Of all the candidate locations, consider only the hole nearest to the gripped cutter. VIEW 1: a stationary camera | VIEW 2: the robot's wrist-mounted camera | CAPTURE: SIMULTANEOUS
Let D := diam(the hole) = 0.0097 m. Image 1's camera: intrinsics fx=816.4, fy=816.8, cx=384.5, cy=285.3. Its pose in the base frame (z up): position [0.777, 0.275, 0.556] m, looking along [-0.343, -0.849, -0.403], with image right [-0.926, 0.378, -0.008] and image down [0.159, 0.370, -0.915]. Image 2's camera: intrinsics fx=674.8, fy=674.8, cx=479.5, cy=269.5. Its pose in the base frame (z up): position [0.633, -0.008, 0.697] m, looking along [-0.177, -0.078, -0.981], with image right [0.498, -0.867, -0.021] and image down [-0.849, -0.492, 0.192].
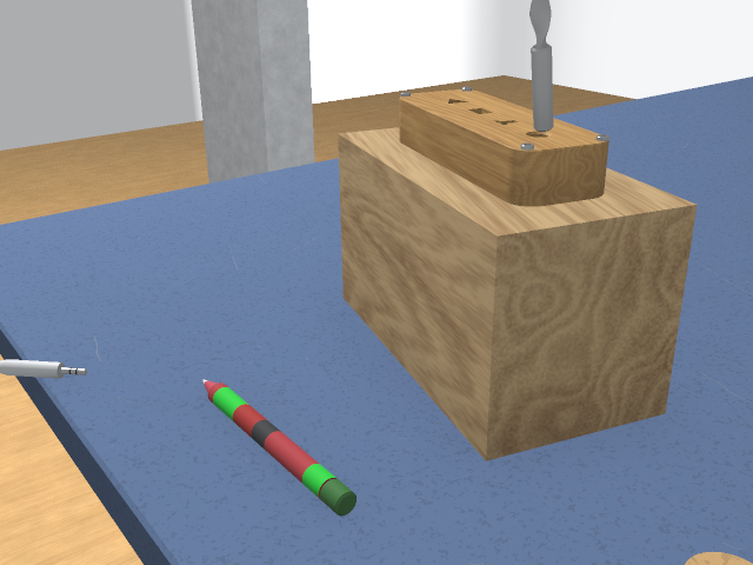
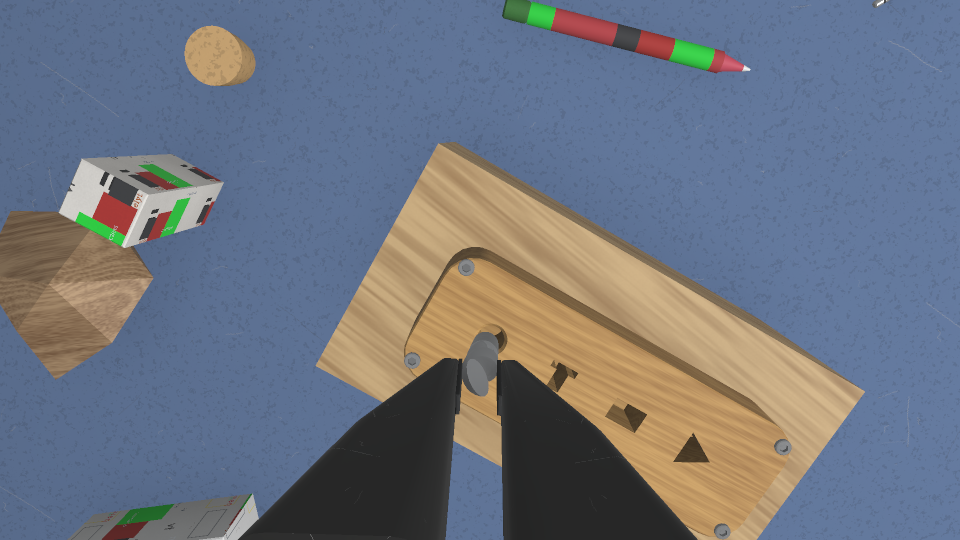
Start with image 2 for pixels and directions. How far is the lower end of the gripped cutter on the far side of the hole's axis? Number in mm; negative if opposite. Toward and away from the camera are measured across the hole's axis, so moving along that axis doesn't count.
1

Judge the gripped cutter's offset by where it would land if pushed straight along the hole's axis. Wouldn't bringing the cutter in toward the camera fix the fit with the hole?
Yes

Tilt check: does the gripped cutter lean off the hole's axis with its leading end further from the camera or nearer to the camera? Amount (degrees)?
further, 12°

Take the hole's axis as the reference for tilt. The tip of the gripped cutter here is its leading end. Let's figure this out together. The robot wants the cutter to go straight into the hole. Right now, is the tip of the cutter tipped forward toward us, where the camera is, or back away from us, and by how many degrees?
Back away from us, 12 degrees.

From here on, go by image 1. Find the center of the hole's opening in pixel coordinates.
(538, 134)

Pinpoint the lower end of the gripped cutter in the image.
(543, 128)

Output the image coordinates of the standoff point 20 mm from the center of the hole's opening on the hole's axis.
(541, 90)

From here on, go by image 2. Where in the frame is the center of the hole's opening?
(490, 339)

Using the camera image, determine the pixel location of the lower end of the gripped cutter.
(485, 344)

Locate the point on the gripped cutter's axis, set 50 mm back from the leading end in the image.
(481, 360)

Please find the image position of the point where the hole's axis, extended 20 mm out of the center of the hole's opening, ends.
(490, 357)

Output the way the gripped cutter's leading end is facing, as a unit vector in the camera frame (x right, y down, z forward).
[0.03, 0.02, 1.00]

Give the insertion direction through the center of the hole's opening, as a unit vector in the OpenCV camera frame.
[0.02, -0.19, 0.98]

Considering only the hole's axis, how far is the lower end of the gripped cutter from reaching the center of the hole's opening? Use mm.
3 mm

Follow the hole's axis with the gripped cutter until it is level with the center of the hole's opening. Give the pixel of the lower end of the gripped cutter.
(485, 342)

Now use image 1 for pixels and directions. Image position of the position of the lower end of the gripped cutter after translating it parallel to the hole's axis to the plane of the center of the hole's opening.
(543, 134)
